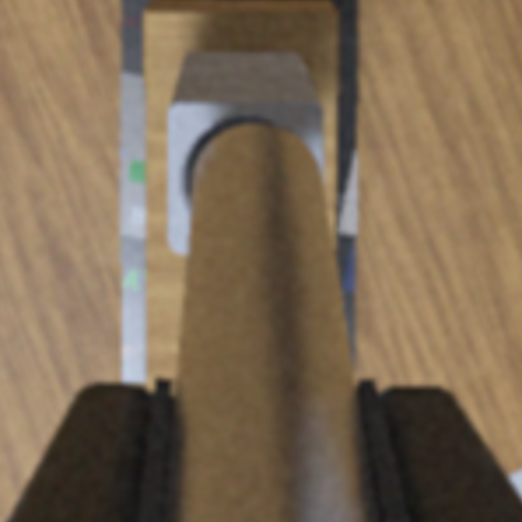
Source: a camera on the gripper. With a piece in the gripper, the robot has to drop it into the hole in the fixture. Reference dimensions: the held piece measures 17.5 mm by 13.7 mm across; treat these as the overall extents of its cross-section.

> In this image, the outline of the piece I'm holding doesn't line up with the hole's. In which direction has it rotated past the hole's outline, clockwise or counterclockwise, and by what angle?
Counterclockwise, 21°.
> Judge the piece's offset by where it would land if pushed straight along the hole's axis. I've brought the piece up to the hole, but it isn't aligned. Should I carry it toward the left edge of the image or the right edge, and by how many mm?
The left edge, 1.3 mm
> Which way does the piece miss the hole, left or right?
right
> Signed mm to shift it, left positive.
1.3 mm
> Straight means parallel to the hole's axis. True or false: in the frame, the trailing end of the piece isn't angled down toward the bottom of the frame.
False
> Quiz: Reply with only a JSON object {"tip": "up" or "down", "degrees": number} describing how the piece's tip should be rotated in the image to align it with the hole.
{"tip": "down", "degrees": 11}
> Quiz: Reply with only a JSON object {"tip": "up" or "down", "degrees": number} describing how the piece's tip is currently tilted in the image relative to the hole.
{"tip": "up", "degrees": 11}
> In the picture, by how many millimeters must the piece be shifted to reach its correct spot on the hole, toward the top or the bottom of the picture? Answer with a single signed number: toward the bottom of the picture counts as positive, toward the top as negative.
+2.4 mm
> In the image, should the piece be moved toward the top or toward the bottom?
Bottom
